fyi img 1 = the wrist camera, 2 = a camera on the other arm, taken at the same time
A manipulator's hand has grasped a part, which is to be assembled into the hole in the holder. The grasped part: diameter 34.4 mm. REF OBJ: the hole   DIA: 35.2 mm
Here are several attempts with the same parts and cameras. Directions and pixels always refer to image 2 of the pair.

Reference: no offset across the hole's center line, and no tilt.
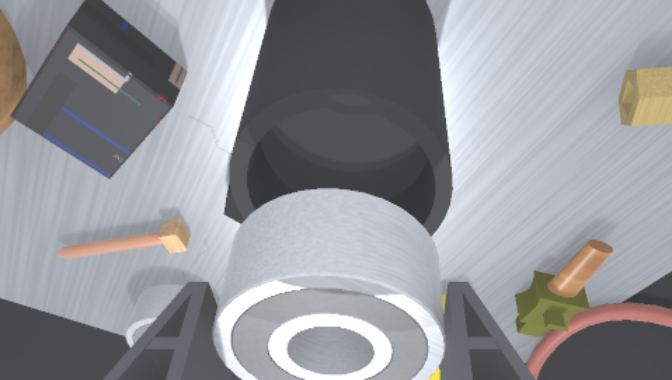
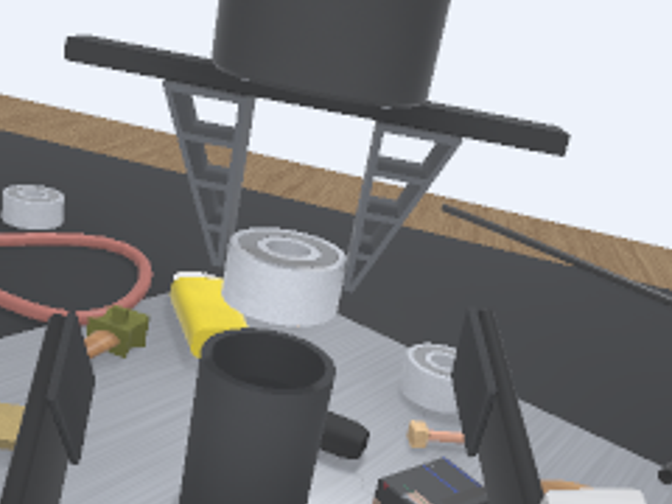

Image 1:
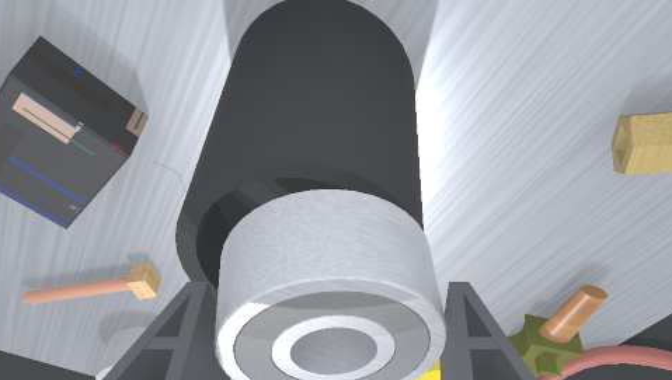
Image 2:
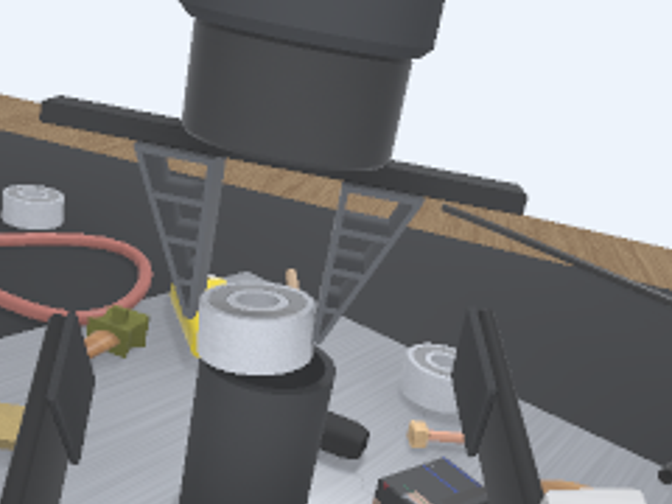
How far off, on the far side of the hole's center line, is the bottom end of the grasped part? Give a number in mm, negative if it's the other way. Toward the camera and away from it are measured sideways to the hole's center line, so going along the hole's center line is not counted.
-1
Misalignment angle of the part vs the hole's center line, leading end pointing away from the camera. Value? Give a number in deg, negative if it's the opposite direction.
-3
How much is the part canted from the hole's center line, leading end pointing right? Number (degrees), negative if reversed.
6
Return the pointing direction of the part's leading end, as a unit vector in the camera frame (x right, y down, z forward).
[-0.07, 0.95, 0.31]
